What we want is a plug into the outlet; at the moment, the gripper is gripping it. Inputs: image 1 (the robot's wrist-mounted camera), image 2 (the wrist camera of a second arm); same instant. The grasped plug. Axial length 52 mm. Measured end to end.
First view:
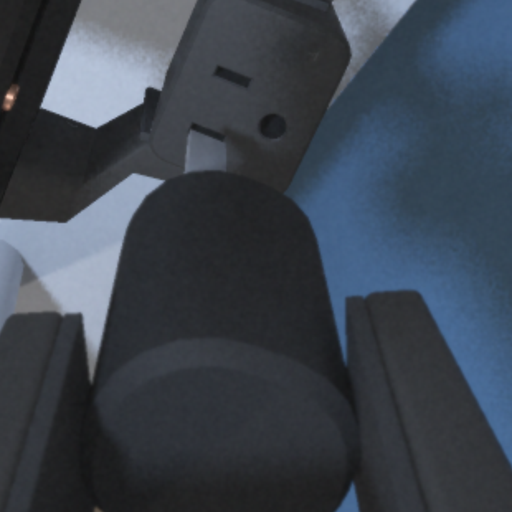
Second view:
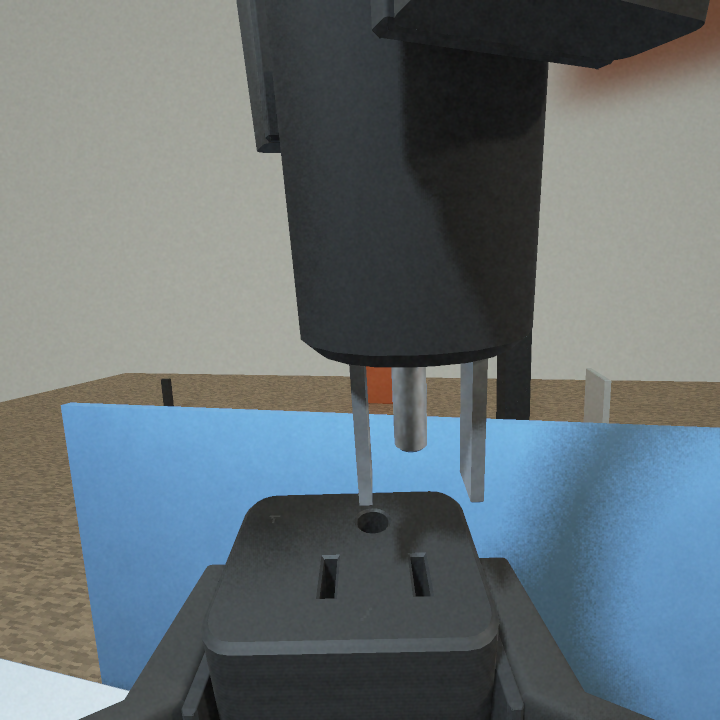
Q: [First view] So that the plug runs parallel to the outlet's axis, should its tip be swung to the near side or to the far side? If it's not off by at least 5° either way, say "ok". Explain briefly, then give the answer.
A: If it were straight, the plug would be seen about 31° from end-on
It's seen about 31° from end-on
Its rear end leans 31 - 31 = 0°
Final answer: ok
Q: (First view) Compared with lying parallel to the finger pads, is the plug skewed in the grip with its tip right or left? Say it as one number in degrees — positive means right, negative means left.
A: 0
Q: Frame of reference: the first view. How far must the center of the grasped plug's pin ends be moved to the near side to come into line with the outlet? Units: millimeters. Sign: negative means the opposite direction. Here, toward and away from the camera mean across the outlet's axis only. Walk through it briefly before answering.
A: The first view: tip at (219, 181), outlet at (244, 116)
The second view: tip at (414, 467), outlet at (373, 547)
Let g be the gap along the axis, d the offset away from the first view's camera, and s the offset to the right in the first view
s ≈ -4.2 mm
In the first view it looks 10.8 mm out along the axis: 0.44 g + 0.9 d + 0.03 s = 10.8
In the second view it looks 9.6 mm out along the axis: 0.73 g + 0.24 d + 0.64 s = 9.6
Solving: g = 15.3 mm, d = 4.7 mm
Final answer: 4.7
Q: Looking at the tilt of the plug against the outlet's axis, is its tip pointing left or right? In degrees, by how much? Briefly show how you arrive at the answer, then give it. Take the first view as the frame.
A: Tip at (219, 181)
50 mm back along its center line: (219, 452)
If it were straight, that would be at (202, 456)
The difference has a component of 17.3 px right
At about 10.02 px/mm, that's 17.3 / 10.02 = 1.7 mm
Its rear end leans asin(1.7 / 50) = 2° that way, so its tip points left
Final answer: 2° left
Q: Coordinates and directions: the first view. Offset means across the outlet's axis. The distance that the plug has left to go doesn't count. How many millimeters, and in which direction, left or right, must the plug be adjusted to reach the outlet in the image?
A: 4.2 mm, right
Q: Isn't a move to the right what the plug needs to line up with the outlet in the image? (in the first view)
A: Yes
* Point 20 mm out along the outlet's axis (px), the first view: (245, 172)
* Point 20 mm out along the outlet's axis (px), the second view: (369, 428)
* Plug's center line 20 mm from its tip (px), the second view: (410, 320)
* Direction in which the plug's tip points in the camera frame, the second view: [0.06, 0.96, 0.29]
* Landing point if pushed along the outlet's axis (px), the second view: (414, 557)
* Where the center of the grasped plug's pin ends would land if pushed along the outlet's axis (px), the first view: (222, 138)
